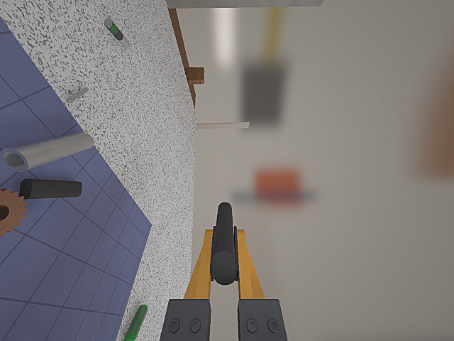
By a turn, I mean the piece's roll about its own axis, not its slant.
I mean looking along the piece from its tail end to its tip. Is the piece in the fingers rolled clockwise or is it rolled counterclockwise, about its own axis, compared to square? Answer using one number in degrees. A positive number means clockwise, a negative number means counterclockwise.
-4.7
